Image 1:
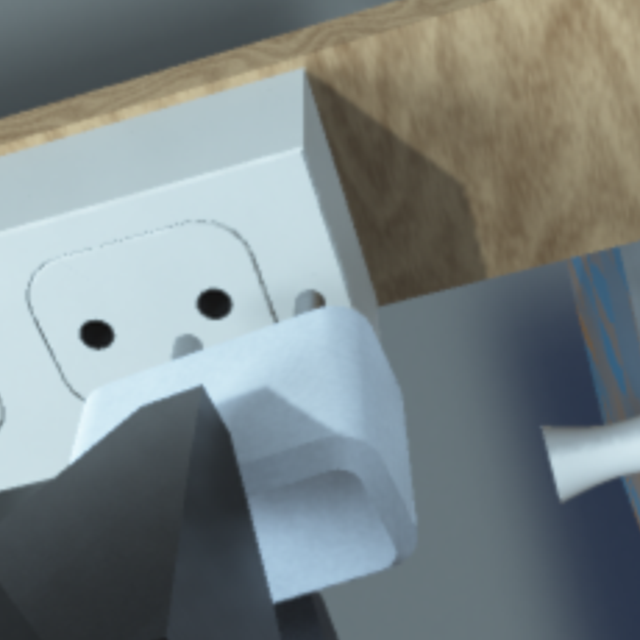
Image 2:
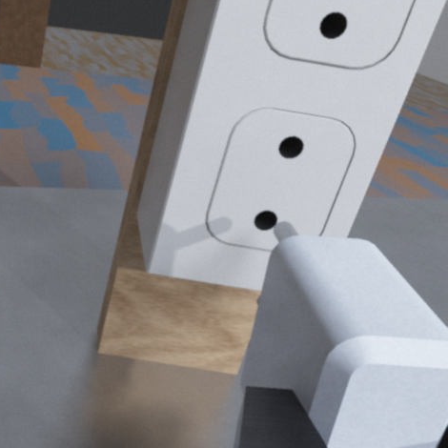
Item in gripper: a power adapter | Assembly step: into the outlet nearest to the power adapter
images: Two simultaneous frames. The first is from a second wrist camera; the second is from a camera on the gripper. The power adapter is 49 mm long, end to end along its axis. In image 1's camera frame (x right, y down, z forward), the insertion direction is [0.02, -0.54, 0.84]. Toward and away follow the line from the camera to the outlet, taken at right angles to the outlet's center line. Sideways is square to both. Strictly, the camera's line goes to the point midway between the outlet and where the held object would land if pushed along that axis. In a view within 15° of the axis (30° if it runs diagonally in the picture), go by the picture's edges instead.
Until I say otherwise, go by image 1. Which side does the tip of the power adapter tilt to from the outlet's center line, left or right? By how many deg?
0.0°

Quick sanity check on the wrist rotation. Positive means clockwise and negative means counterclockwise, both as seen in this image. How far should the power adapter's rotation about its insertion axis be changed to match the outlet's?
6.0°

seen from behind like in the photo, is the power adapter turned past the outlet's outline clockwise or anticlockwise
anticlockwise

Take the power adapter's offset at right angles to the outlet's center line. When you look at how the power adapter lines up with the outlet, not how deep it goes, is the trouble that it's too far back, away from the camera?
No

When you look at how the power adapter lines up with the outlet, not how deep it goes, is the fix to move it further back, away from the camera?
Yes

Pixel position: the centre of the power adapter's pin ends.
[248, 323]

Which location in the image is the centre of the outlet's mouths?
[155, 319]

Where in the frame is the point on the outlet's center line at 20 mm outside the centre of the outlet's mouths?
[140, 395]

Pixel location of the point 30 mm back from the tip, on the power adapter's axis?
[238, 452]

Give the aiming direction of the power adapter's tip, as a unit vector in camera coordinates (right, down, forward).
[0.02, -0.54, 0.84]

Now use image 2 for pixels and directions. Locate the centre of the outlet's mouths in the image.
[278, 185]

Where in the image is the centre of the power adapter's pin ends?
[273, 265]

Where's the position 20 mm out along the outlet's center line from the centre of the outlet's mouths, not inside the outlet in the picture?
[309, 229]

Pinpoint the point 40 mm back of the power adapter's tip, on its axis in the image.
[349, 406]

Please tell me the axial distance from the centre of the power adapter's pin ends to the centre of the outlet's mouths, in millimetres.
10 mm

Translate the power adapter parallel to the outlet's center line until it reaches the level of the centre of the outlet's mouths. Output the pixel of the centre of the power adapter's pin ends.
[261, 242]

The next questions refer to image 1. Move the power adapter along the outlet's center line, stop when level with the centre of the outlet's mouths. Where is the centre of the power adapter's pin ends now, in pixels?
[250, 289]

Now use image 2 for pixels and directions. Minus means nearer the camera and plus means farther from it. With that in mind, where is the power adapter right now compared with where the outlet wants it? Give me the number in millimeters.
+12 mm
